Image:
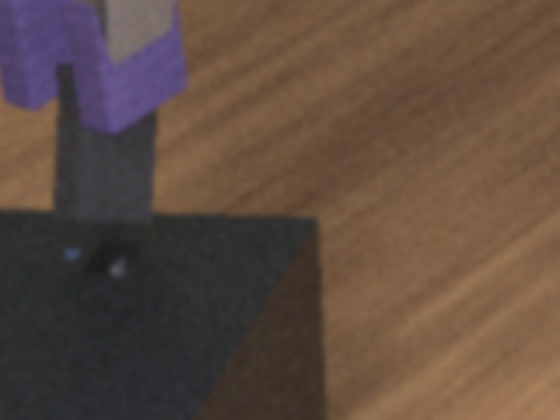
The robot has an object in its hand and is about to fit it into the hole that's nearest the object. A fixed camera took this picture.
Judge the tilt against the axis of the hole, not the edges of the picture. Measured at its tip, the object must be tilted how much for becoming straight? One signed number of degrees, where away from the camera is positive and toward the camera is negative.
+16°
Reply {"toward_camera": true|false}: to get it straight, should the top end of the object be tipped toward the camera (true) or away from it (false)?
{"toward_camera": true}
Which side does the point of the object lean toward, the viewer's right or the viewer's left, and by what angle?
The viewer's left, 7°
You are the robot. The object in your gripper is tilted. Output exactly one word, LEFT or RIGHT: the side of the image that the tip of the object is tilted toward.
LEFT
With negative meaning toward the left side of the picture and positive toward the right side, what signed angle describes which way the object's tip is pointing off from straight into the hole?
-7°
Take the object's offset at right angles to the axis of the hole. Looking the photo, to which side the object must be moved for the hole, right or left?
Right
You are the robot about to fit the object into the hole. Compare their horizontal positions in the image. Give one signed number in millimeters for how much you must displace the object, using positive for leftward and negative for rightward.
-1.3 mm
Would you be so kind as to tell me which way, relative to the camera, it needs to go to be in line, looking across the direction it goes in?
Toward the camera
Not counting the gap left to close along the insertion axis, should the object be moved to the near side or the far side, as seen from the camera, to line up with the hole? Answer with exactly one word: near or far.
near
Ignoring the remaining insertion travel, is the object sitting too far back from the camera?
Yes.
